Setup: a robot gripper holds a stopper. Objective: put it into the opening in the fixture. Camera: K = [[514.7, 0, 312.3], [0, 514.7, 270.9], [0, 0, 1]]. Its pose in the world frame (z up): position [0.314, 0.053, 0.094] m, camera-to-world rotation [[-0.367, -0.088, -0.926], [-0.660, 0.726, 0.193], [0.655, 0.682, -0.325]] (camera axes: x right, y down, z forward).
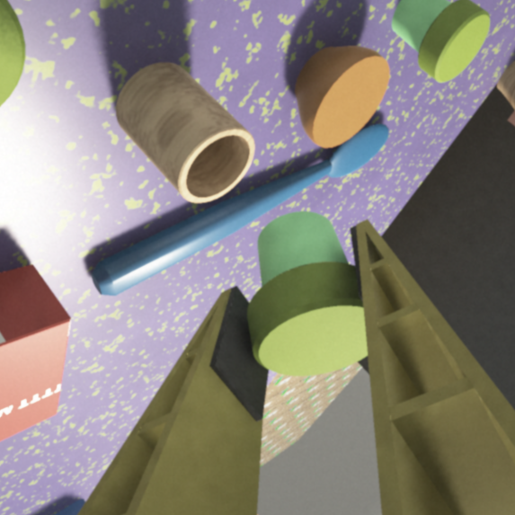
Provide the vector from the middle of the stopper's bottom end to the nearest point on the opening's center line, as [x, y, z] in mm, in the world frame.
[-5.4, 2.4, 0.0]
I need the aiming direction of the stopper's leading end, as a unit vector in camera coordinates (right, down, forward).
[-0.21, -0.77, 0.60]
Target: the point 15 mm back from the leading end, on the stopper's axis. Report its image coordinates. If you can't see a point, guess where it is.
[309, 290]
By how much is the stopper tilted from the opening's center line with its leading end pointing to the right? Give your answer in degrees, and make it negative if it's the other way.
22
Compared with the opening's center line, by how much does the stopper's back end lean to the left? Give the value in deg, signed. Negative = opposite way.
22
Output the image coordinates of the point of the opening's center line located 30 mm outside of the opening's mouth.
[291, 242]
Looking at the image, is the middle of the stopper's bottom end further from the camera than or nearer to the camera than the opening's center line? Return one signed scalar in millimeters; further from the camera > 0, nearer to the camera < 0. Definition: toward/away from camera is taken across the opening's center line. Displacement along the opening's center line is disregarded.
-5.8
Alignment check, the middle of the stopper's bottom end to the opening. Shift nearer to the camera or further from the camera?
further
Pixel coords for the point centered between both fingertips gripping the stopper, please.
[309, 284]
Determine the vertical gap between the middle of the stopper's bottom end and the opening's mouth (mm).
32.7
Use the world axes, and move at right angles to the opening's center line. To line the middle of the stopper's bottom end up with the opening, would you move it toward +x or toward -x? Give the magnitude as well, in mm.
5.4 mm -x
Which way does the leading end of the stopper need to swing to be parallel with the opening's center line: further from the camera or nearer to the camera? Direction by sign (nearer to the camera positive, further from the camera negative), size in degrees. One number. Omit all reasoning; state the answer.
22
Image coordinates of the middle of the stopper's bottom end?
[296, 239]
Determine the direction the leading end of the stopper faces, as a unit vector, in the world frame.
[-0.41, -0.31, -0.86]
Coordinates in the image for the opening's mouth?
[219, 167]
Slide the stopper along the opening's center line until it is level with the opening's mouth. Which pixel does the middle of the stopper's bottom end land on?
[213, 154]
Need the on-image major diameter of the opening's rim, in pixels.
77
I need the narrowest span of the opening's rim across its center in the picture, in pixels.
45
